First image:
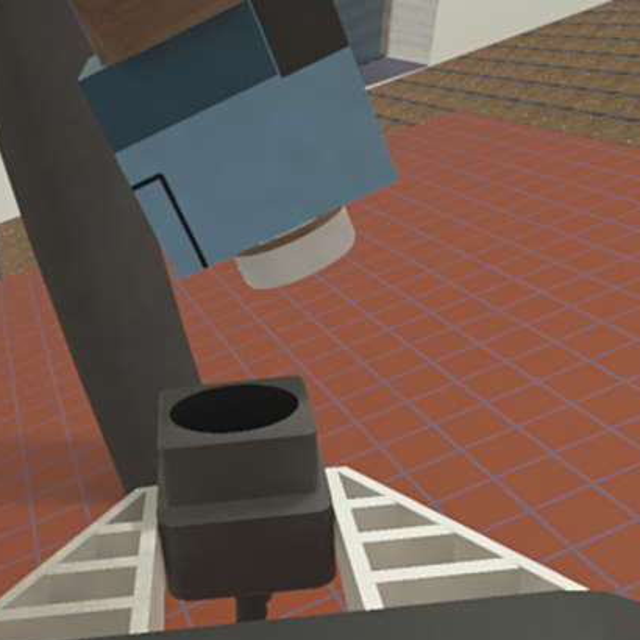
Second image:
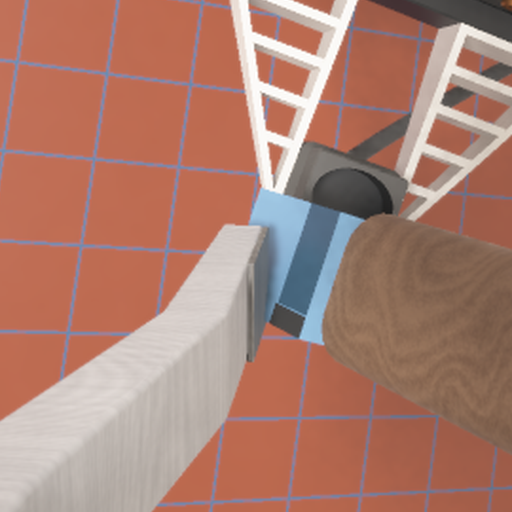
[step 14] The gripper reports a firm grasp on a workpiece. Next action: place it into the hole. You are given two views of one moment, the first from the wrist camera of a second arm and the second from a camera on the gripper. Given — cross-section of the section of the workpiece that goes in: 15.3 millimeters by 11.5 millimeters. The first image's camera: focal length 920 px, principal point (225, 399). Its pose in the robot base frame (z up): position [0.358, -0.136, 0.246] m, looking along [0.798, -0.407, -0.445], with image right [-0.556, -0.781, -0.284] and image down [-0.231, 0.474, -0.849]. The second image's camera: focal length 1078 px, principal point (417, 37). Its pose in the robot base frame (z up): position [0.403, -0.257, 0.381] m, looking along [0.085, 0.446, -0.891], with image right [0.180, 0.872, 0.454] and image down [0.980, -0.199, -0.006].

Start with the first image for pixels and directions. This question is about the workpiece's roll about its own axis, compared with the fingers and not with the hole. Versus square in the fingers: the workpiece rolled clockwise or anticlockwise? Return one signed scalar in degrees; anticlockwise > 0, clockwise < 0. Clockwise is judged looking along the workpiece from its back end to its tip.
-20
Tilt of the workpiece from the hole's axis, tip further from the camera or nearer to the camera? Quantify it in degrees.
Further, 1°
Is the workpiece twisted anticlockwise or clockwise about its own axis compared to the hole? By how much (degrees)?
Anticlockwise, 1°
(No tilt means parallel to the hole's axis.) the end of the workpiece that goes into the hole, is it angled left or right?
right
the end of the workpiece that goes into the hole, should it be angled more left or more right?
left
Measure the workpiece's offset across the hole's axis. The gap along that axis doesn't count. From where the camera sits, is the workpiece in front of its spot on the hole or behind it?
behind
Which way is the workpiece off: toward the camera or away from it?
Away from the camera, 13 mm.
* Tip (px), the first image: (301, 261)
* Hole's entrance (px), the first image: (234, 407)
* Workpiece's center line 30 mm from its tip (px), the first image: (202, 36)
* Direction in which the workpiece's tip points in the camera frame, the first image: [0.42, 0.79, 0.45]
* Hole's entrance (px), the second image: (352, 202)
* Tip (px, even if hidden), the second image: (291, 254)
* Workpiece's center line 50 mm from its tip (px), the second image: (468, 326)
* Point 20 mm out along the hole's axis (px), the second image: (380, 207)
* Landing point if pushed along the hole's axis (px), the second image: (277, 247)
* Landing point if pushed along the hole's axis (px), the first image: (307, 356)
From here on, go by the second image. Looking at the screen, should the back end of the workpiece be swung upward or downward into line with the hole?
upward
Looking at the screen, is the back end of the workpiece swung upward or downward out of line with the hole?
downward
